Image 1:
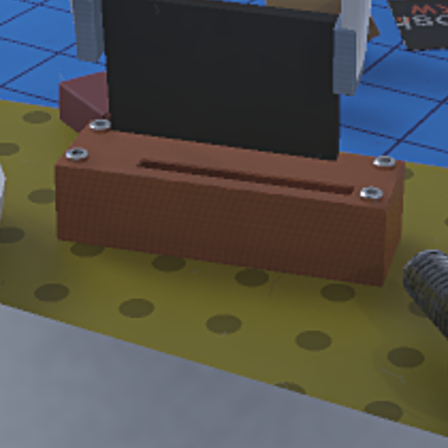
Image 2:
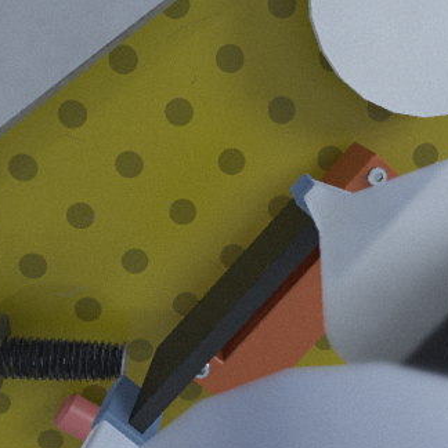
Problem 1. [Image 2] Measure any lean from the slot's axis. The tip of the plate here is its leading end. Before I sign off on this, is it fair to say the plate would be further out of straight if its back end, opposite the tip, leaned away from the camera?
No
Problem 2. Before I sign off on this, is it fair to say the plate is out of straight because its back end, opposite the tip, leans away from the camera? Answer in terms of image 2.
No
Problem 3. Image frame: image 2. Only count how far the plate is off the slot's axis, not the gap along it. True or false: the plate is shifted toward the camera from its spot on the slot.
True
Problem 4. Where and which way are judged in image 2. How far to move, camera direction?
21.1 mm away from the camera.
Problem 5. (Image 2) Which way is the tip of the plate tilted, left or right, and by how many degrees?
Right, 5 degrees
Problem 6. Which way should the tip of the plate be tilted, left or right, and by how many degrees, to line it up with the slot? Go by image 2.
Left, 5 degrees
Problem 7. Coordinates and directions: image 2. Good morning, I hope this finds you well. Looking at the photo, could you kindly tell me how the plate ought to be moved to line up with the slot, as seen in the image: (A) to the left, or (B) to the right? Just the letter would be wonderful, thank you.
B
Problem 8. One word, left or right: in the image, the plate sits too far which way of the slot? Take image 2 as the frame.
left
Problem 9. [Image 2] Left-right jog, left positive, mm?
-13.1 mm
